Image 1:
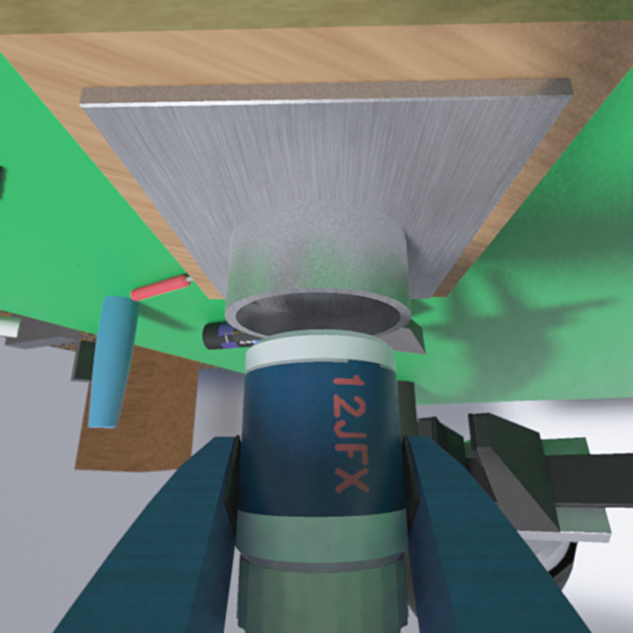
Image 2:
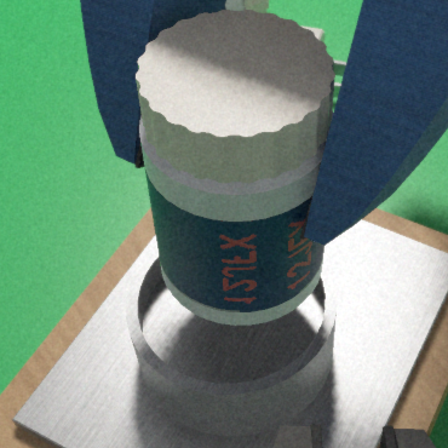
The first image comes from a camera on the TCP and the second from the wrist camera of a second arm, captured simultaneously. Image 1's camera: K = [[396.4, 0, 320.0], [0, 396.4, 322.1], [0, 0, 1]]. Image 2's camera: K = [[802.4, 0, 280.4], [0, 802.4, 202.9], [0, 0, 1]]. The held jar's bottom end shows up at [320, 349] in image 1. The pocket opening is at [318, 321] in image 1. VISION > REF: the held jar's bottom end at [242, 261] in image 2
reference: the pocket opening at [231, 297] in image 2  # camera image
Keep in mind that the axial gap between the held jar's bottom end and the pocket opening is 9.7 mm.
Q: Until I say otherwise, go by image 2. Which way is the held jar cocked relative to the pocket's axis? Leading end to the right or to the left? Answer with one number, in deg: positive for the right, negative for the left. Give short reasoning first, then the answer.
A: Leading end at [242, 261]
50 mm back along its center line: [237, 109]
If it were straight, that would be at [230, 115]
The difference has a component of 7.8 px to the right
At about 5.02 px/mm, that's 7.8 / 5.02 = 1.6 mm
Its back end leans asin(1.6 / 50) = 2° that way, so its leading end points to the left
Answer: -2
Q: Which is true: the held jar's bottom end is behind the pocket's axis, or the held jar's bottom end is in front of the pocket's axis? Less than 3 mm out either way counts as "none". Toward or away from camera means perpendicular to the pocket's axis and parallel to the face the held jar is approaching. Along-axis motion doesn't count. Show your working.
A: Image 2: leading end at [242, 261], pocket at [231, 297]
Image 1: leading end at [320, 349], pocket at [318, 321]
Let g be the gap along the axis, d the offset away from image 2's camera, and s the offset to the right in image 2
s ≈ 3.6 mm
In image 2 it looks 8.5 mm out along the axis: 0.55 g + 0.84 d - 0.01 s = 8.5
In image 1 it looks 7.7 mm out along the axis: 0.96 g - 0.24 d - 0.17 s = 7.7
Solving: g = 9.6 mm, d = 3.9 mm
Answer: Behind
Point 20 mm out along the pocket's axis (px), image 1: [318, 390]
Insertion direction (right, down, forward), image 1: [0.00, -0.96, 0.29]
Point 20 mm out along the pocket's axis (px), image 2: [226, 250]
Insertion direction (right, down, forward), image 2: [0.01, 0.64, 0.77]
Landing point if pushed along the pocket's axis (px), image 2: [244, 283]
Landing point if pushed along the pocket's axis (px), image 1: [320, 316]
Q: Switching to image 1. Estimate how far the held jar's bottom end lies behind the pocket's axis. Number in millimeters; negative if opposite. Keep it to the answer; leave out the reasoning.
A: -5.3
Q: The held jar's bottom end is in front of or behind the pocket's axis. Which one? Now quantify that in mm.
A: 5.3 mm in front
